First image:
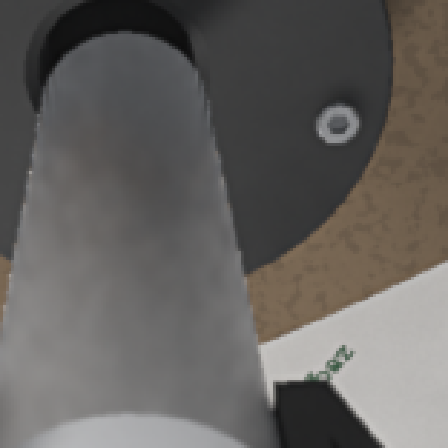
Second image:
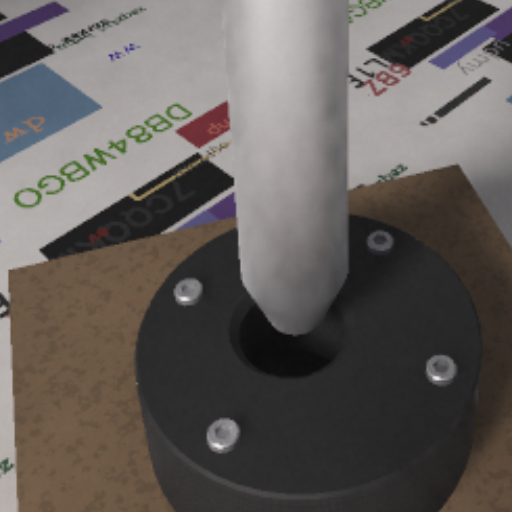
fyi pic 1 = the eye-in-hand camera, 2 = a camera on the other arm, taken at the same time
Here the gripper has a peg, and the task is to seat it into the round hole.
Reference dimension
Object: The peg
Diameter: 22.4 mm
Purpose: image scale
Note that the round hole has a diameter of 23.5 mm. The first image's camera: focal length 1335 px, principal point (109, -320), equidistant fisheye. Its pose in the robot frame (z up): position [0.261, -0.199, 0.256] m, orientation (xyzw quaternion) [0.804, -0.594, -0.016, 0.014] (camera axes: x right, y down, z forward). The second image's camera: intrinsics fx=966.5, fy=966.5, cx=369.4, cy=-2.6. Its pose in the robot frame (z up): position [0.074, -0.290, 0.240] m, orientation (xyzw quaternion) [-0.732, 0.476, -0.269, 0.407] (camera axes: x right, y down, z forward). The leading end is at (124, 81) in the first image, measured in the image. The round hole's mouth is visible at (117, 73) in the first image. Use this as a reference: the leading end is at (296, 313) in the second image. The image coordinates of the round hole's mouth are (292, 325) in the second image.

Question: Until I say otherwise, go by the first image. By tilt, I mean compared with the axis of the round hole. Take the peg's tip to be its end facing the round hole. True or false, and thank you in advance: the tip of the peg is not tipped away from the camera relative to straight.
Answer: False
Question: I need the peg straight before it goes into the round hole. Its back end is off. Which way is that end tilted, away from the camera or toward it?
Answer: Toward the camera.
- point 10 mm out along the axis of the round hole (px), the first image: (117, 96)
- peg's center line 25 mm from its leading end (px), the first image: (125, 140)
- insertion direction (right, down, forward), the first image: [0.01, -0.04, 1.00]
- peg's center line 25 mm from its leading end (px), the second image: (293, 225)
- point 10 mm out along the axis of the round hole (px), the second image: (290, 293)
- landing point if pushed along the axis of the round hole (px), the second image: (296, 325)
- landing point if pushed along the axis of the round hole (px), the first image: (124, 72)
